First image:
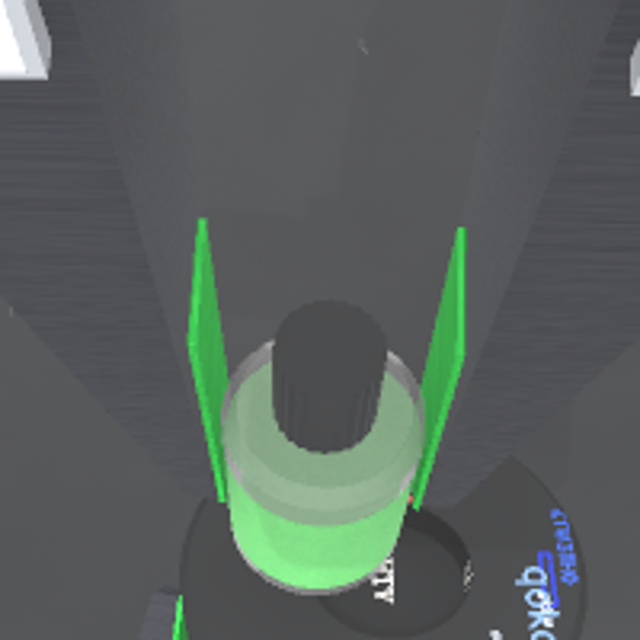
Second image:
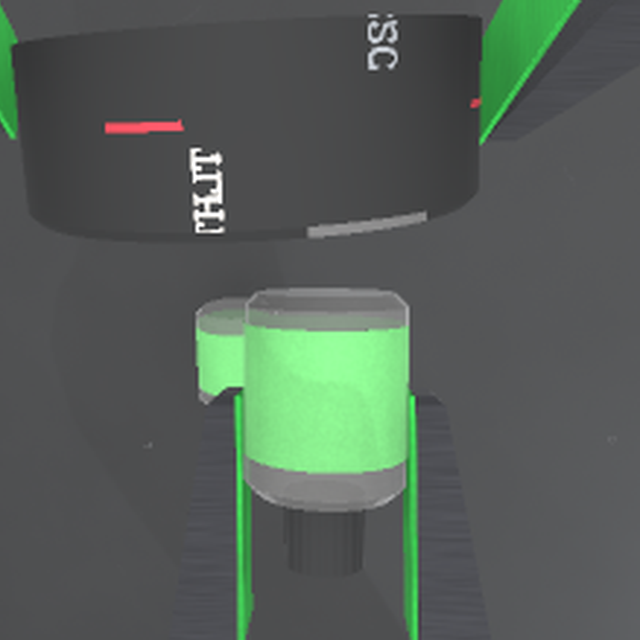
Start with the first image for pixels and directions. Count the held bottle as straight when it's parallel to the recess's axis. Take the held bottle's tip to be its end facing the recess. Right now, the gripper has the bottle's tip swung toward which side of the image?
Left
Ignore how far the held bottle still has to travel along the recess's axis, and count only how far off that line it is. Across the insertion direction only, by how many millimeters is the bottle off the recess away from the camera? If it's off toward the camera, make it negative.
-2.3 mm
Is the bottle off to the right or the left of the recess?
It's off to the left.
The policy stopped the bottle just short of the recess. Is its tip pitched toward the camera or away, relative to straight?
Its tip is pitched away from the camera.
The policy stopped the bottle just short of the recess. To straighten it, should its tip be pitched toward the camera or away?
Its tip should be pitched toward the camera.
